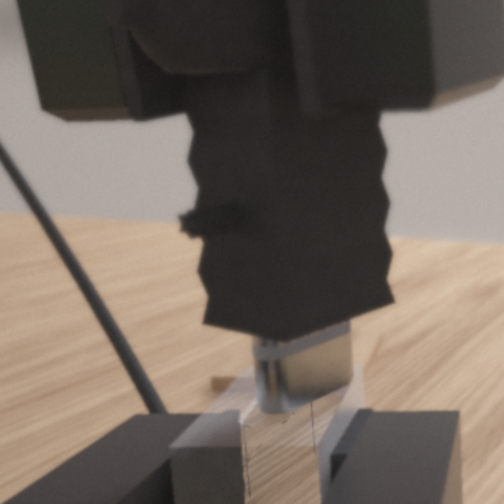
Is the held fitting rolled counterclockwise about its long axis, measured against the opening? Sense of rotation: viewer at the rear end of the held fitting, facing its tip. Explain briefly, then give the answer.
Across its tip, its midline runs from (265, 413) to (346, 376)
Matched to the opening, that would run from (292, 416) to (321, 374)
So it's rolled about 32° clockwise
Answer: No
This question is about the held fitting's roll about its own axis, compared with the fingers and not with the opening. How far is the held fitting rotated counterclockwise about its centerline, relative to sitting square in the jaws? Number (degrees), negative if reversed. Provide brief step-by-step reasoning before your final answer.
Across its tip, its midline runs from (265, 413) to (346, 376)
Square in the fingers, that would run from (276, 415) to (336, 375)
So it's rolled about 14° clockwise
Answer: -14
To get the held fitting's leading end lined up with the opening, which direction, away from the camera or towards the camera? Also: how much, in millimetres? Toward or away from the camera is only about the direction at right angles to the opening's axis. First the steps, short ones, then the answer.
Tip at (308, 394), opening at (278, 399)
Gap along the axis ≈ 1.7 mm
Pushed straight in, it lands at (309, 407)
Its miss has a component of 11.2 px towards the camera
Scale that way ≈ 3.13 px/mm
Offset = 11.2 / 3.13 = 3.6 mm
Answer: 3.6 mm away
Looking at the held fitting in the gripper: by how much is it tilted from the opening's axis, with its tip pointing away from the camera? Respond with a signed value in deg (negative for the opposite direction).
0
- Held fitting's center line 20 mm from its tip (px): (296, 227)
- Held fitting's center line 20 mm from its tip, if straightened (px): (296, 227)
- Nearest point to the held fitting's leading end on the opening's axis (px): (277, 387)
